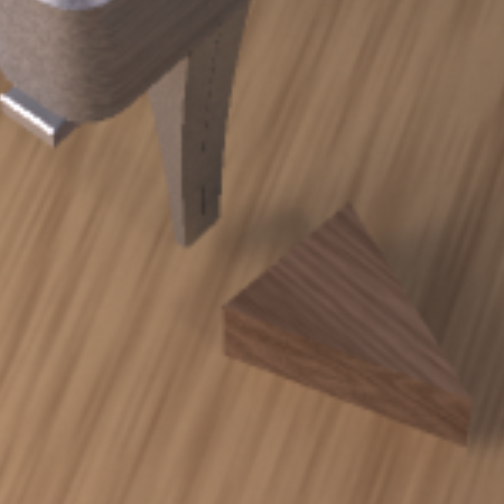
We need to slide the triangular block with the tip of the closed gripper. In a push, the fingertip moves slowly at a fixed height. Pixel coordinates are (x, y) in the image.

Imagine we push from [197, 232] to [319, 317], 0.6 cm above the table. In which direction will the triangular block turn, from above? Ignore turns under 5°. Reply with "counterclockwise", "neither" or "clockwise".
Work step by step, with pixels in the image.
In the image, it goes mostly right.
The center of mass is at [345, 325]. Projected to the push's height, it's at [345, 336].
The push's line passes through the center of mass.
Pushing right, through the center of mass, slides it with almost no turn.
Answer: neither
